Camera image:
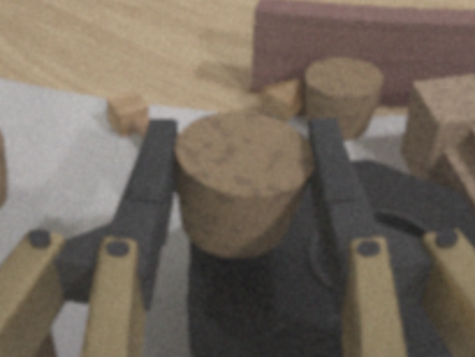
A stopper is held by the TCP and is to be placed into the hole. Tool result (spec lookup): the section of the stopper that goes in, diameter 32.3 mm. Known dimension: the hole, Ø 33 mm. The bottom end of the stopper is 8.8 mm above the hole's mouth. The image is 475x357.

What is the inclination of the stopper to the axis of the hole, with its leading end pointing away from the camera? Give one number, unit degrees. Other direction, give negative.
-1
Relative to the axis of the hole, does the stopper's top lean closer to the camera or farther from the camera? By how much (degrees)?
1° farther
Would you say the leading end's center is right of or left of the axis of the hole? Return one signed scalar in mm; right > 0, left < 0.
-39.3
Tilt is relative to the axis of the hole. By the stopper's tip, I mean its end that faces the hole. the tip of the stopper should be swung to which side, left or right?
right
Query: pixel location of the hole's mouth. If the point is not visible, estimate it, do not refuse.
x=375, y=250
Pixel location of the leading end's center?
x=233, y=220
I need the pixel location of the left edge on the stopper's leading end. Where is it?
x=182, y=208
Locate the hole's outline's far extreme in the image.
x=375, y=212
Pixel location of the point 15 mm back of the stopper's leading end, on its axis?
x=239, y=183
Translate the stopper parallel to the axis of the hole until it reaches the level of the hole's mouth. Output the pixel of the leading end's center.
x=232, y=240
